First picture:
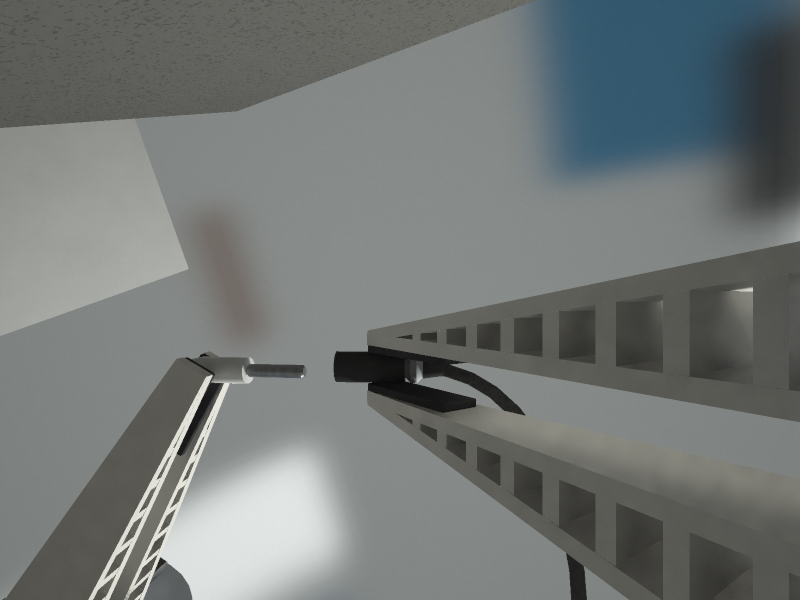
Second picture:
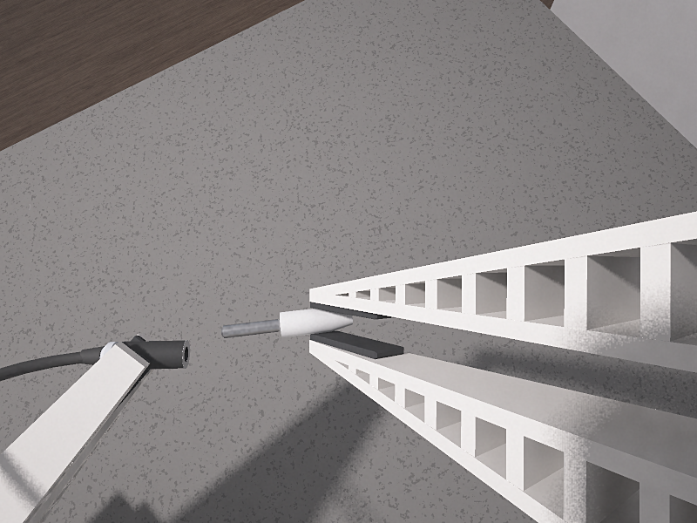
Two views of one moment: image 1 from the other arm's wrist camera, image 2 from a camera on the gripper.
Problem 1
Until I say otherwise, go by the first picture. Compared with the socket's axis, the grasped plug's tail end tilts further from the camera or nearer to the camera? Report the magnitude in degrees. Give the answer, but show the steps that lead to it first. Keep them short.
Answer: Tip at [304, 371]
30 mm back along its center line: [212, 369]
If it were straight, that would be at [207, 370]
The difference has a component of 5.1 px further from the camera
At about 1.58 px/mm, that's 5.1 / 1.58 = 3.2 mm
Its tail end leans asin(3.2 / 30) = 6° that way, so its tip points nearer to the camera
Answer: further, 6°
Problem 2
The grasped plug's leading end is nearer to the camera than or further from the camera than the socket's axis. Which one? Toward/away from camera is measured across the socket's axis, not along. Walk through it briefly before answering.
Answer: The first picture: tip at [304, 371], socket at [337, 366]
The second picture: tip at [222, 332], socket at [186, 354]
Let g be the gap along the axis, d the offset away from the first picture's camera, and s the offset downward in the first picture
s ≈ 1.6 mm
In the first picture it looks 9.4 mm out along the axis: 0.98 g - 0.21 d = 9.4
In the second picture it looks -6.4 mm across the axis (down is positive): -0.93 d + 0.36 s = -6.4
Solving: g = 11.2 mm, d = 7.5 mm
Answer: further
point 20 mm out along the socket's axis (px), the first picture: [267, 365]
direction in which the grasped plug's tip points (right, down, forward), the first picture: [0.98, -0.01, -0.19]
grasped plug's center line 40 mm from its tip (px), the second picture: [350, 316]
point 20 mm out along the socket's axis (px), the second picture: [251, 352]
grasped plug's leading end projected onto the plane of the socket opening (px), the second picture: [183, 332]
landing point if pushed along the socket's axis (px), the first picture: [342, 372]
